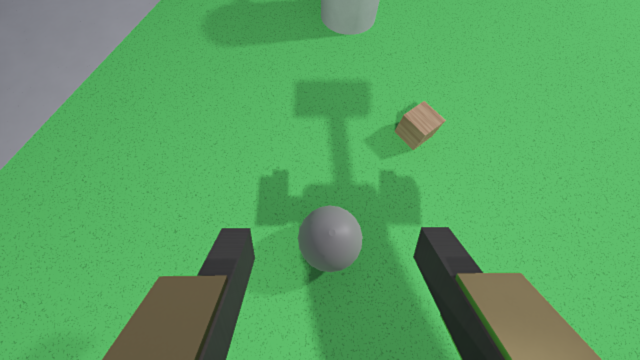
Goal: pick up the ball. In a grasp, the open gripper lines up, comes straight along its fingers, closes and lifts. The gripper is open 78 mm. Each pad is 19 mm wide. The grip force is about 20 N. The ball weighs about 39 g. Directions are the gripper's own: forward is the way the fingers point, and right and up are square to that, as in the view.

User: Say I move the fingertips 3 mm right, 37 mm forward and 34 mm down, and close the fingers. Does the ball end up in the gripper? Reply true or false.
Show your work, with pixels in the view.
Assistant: Open fingertips: (275, 241) and (389, 240)
Their height above the table: 48 mm
Way in: clear.
The fingers overlap it by 6 mm from their tips.
They meet a corner or a slope.
That's too steep for friction to hold.
Answer: false
